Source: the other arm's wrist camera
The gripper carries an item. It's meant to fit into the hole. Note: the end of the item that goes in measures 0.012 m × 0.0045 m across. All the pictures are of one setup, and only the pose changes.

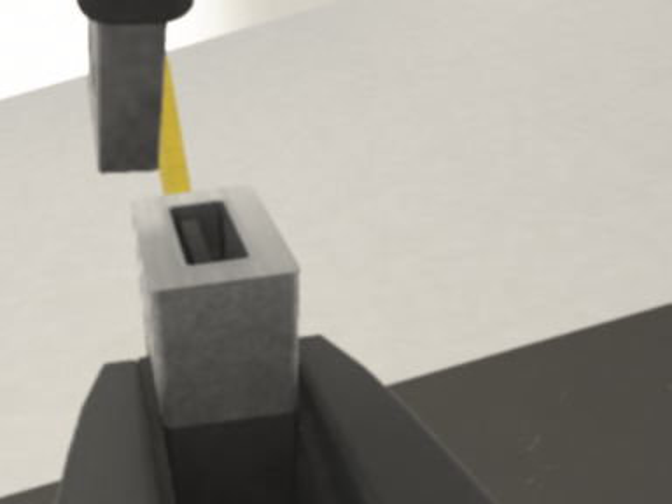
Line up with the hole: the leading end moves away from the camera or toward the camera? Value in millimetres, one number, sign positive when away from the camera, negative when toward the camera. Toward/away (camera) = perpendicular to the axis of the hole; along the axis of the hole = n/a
1

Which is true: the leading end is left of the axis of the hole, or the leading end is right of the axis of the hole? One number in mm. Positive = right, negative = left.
-6

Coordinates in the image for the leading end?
[121, 129]

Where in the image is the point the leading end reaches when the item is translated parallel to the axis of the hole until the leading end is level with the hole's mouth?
[133, 243]

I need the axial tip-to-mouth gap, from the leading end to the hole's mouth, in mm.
9 mm

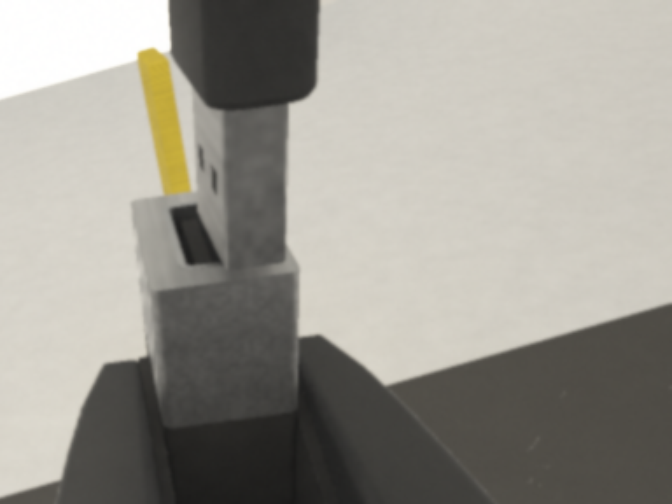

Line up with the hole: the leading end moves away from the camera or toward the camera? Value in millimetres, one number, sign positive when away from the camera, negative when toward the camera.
4

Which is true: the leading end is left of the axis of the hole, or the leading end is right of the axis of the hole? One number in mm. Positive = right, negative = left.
3

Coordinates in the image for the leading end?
[238, 236]

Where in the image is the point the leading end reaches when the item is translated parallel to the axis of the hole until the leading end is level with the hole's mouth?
[239, 251]

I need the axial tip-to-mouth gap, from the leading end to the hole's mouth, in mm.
1 mm

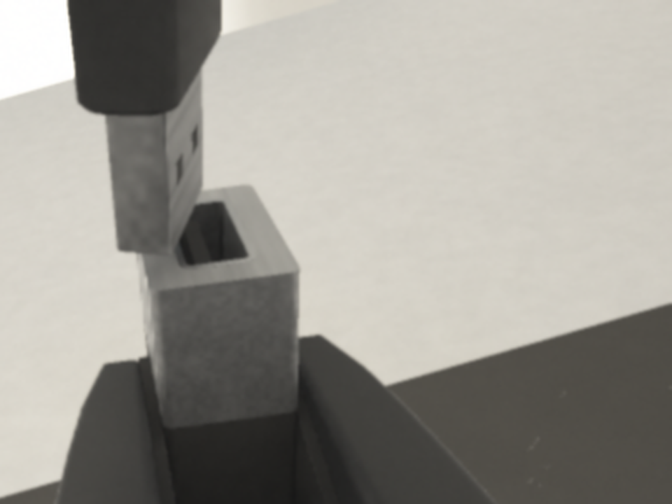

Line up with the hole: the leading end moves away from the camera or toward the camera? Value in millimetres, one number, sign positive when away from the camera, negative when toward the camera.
1

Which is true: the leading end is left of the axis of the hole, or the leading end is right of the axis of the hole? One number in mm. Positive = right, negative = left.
-4

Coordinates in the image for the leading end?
[162, 218]

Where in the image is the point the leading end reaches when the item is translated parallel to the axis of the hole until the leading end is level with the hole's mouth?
[164, 238]

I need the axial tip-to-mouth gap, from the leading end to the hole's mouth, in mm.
2 mm

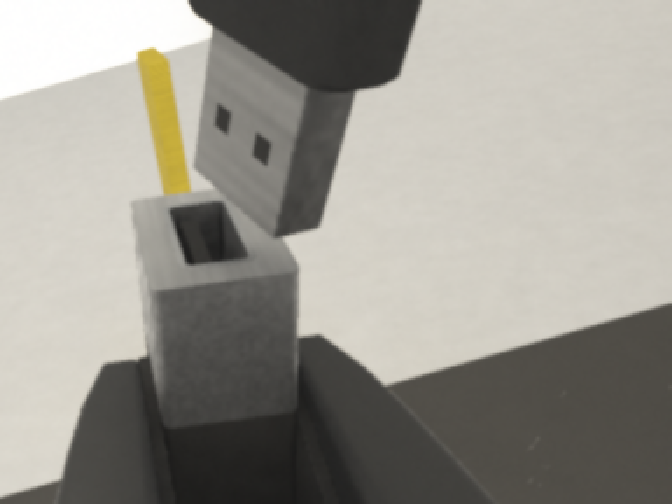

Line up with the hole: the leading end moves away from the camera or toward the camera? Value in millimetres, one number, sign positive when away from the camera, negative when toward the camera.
2

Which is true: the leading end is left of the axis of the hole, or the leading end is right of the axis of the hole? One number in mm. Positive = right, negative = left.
4

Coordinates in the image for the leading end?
[253, 198]

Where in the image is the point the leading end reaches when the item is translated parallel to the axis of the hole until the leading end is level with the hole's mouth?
[254, 235]

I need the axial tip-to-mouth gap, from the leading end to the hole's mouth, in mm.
3 mm

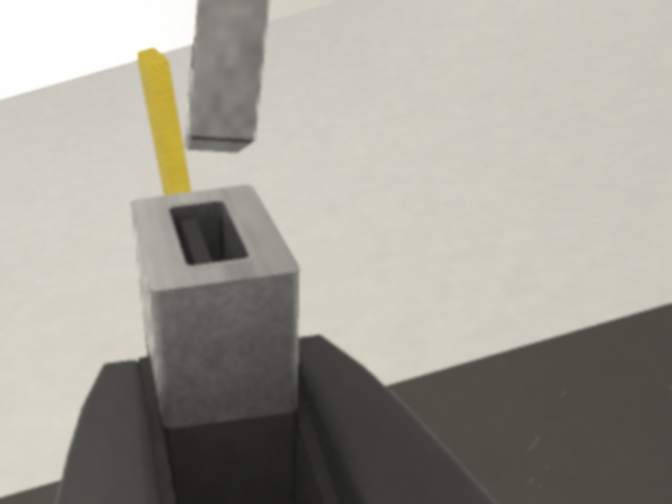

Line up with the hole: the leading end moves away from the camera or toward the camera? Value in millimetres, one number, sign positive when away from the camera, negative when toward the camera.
5

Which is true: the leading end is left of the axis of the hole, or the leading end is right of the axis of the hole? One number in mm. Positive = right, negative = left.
1

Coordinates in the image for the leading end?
[216, 147]

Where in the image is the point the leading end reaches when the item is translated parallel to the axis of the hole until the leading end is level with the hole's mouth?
[221, 257]

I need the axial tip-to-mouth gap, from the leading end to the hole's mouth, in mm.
9 mm

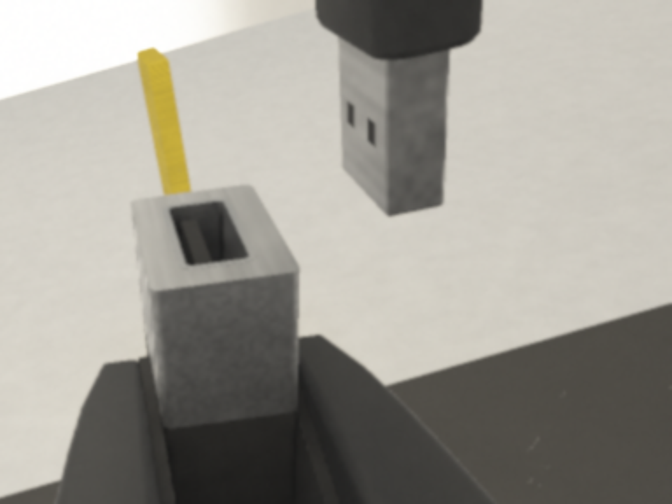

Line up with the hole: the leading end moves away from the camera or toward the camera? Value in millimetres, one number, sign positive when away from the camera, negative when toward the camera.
-4

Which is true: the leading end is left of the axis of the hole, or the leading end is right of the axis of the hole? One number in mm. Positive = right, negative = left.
15

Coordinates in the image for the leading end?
[389, 186]

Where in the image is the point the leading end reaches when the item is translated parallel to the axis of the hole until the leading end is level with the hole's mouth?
[387, 208]

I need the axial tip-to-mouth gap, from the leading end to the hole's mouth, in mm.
2 mm

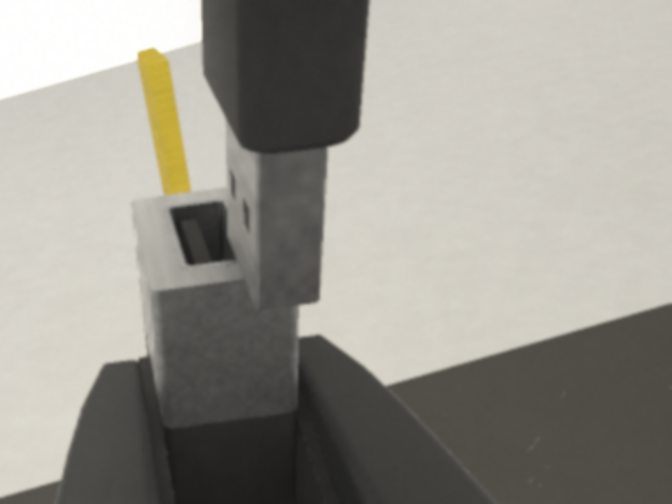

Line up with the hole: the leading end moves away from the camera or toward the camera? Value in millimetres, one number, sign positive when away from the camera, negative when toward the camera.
8

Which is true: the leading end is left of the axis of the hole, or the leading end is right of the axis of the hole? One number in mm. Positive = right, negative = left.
5

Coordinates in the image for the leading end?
[270, 268]

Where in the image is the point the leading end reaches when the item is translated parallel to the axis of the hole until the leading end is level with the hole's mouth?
[270, 273]

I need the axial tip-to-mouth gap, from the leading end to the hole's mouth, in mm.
0 mm

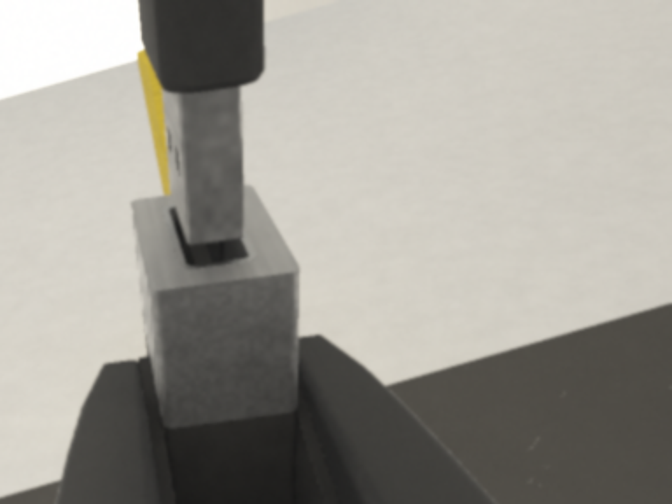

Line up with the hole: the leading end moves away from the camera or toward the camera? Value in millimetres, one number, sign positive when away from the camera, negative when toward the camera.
0

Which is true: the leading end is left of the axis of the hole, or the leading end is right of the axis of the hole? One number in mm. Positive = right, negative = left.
0

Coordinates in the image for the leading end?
[205, 214]

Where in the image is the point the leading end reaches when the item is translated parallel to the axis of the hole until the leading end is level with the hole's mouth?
[206, 231]

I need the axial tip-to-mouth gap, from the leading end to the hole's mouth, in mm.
2 mm
